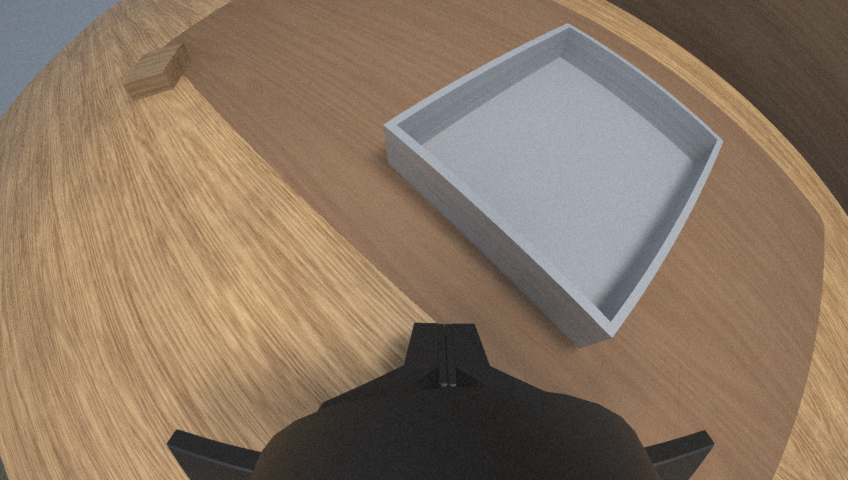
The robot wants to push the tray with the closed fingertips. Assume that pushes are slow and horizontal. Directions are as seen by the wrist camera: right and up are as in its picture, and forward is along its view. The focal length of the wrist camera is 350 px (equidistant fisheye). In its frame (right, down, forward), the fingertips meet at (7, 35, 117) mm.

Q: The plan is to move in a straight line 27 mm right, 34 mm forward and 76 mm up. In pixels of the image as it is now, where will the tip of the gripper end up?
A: (499, 148)

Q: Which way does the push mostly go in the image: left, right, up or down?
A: up

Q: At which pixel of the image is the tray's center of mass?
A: (579, 151)

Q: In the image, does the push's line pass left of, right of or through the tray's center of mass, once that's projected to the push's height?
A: Left of it

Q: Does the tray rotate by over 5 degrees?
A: Yes
